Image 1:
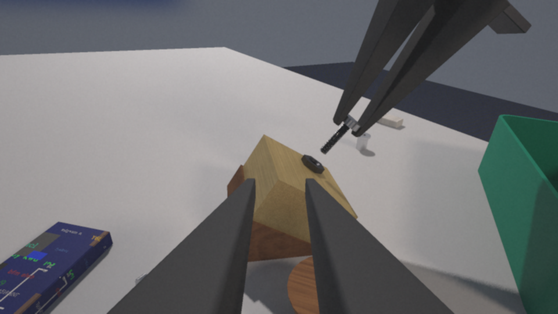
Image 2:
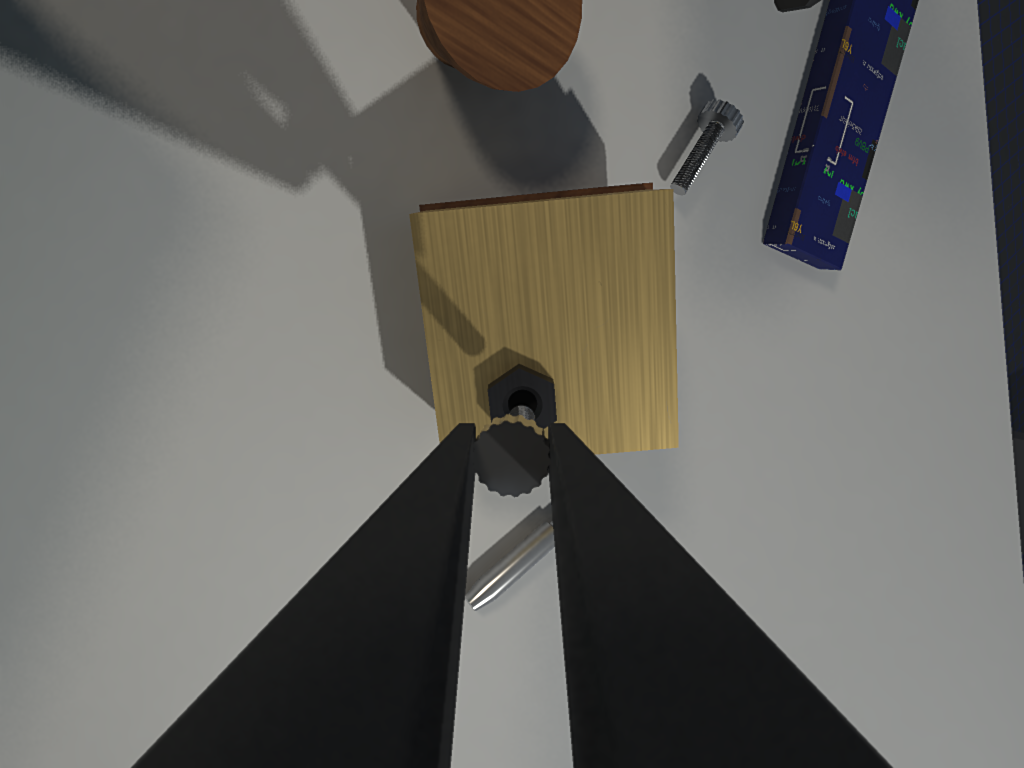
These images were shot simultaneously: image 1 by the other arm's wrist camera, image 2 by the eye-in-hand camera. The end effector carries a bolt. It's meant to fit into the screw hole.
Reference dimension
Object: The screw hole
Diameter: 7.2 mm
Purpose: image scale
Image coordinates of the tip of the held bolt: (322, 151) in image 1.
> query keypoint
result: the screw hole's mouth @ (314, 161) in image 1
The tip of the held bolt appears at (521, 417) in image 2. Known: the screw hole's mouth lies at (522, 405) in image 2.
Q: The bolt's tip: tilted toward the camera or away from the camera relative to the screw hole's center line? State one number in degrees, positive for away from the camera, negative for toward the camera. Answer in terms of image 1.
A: 3
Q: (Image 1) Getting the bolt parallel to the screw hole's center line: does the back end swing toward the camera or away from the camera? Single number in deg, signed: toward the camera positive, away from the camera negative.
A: -3
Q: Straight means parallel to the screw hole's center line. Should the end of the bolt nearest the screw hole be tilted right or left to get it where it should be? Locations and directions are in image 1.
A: right
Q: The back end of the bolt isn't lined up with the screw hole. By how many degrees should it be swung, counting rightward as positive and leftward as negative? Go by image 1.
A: -6°
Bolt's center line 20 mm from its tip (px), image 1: (341, 131)
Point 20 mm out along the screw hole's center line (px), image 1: (331, 139)
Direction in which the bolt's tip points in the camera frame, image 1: [-0.61, 0.70, 0.37]
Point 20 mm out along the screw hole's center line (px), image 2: (524, 435)
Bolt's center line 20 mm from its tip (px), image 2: (515, 442)
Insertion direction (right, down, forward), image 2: [0.00, -0.28, 0.96]
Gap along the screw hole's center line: 9 mm
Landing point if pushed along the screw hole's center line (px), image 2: (521, 404)
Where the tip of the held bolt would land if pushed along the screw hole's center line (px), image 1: (314, 162)
